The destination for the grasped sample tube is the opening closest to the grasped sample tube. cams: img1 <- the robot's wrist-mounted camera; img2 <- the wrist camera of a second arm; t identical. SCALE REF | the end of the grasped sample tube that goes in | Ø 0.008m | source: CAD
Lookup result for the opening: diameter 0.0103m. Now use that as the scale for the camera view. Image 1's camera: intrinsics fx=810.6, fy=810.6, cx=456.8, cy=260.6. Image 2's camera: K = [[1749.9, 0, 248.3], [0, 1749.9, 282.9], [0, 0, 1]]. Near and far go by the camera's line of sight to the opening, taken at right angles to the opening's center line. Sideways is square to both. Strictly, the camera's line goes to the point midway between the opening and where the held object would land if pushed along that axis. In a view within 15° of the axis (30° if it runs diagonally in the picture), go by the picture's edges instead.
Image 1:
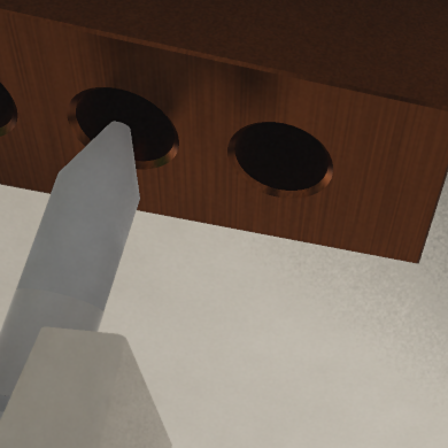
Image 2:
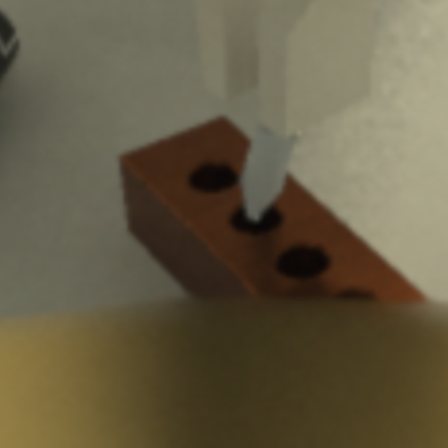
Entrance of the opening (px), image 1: [123, 130]
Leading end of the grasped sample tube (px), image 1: [120, 126]
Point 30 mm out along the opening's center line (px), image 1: [9, 371]
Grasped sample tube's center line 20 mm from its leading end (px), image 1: [59, 305]
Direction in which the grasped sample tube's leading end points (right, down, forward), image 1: [0.15, -0.93, 0.35]
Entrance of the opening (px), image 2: [256, 216]
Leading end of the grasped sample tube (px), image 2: [252, 216]
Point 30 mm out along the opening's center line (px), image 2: [247, 88]
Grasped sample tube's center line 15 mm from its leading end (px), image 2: [271, 149]
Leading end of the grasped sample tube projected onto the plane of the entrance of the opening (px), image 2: [252, 218]
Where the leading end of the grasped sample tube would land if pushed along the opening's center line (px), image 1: [121, 123]
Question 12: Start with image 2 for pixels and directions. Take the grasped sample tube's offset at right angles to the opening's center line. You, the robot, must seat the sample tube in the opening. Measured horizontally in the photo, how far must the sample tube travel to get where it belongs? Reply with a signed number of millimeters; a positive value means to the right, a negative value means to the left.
+1 mm
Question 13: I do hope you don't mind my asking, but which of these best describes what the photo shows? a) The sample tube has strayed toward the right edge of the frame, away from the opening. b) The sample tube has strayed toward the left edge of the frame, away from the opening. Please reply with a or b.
b
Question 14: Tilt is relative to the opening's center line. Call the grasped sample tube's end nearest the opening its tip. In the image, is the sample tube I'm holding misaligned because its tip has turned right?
No
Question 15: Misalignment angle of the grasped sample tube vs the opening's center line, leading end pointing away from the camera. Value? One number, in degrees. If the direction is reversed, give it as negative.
-8
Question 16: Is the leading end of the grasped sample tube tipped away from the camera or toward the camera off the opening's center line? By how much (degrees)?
Toward, 8°
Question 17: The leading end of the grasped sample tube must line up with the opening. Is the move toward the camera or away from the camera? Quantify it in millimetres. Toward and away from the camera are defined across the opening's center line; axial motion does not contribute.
Away, 1 mm
